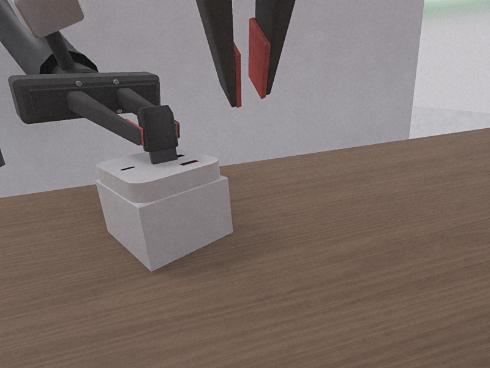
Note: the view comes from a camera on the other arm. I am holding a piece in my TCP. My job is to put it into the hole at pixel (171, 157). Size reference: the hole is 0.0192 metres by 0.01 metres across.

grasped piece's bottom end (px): (163, 161)
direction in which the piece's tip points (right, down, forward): [0.10, 0.95, 0.30]
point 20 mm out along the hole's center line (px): (167, 132)
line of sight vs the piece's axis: 78 degrees

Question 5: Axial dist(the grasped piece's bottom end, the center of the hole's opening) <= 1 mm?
yes
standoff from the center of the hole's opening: 0.4 mm
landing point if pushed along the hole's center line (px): (163, 161)

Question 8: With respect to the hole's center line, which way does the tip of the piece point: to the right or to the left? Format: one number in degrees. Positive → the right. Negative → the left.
1

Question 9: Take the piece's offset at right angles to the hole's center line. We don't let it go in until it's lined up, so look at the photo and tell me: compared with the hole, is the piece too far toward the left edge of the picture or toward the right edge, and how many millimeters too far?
Toward the left edge, 6.1 mm

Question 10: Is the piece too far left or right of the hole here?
left

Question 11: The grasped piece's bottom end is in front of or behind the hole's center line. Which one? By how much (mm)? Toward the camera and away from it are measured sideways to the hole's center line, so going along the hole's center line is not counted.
Can't tell exactly from this view: probably between 21.0 mm in front and 7.0 mm in front. A closer look or another angle would help.

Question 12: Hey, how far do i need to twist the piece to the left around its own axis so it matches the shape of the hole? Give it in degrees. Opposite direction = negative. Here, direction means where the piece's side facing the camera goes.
-11

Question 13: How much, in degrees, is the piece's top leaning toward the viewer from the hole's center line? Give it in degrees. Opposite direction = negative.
-2
